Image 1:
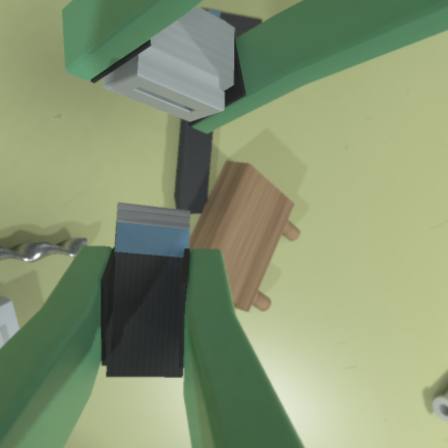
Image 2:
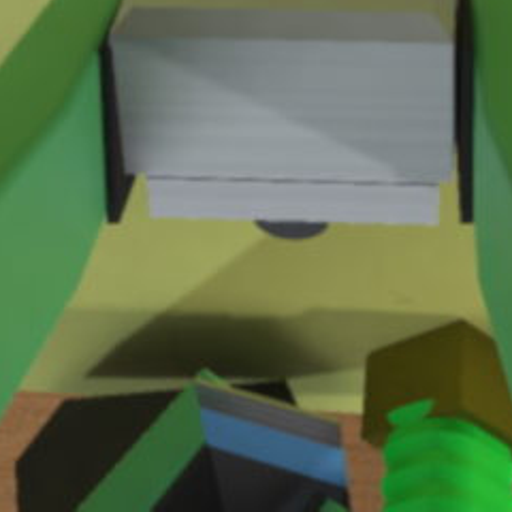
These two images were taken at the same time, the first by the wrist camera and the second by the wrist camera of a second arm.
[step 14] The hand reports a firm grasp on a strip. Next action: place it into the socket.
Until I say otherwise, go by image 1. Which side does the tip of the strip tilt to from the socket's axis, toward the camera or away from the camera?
toward

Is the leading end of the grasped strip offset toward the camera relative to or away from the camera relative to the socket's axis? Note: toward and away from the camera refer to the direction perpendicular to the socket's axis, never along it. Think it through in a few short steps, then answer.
Image 1: tip at (154, 206), socket at (165, 100)
Image 2: tip at (265, 400), socket at (300, 182)
Let g be the gap along the axis, d the offset away from image 1's camera, and s the offset to the right in image 1
s ≈ -1.2 mm
In image 1 it looks 22.3 mm out along the axis: 0.92 g + 0.38 d = 22.3
In image 2 it looks -4.8 mm across the axis (right is positive): 0.78 d + 0.63 s = -4.8
Solving: g = 26.4 mm, d = -5.2 mm
=> toward

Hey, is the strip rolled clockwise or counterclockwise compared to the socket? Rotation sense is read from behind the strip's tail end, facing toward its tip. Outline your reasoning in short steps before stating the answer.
Across its tip, its midline runs from (118, 202) to (189, 210)
Matched to the socket, that would run from (124, 201) to (182, 212)
So it's rolled about 18° counterclockwise
=> counterclockwise

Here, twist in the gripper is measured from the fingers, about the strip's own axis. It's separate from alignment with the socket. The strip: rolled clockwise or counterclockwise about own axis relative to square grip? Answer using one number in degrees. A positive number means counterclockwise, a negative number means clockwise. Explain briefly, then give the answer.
Across its tip, its midline runs from (118, 202) to (189, 210)
Square in the fingers, that would run from (115, 205) to (193, 208)
So it's rolled about 28° clockwise
=> -28
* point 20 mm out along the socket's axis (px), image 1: (161, 185)
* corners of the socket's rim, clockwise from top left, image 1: (134, 89), (139, 87), (195, 110), (189, 112)
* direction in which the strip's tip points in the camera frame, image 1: [0.04, -0.97, 0.25]
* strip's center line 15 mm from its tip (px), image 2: (281, 492)
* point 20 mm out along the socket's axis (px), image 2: (309, 334)
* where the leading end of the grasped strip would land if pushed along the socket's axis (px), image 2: (251, 202)
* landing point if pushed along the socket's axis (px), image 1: (160, 91)

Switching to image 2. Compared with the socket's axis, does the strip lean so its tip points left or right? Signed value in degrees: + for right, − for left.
-4

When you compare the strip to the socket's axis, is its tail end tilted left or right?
right
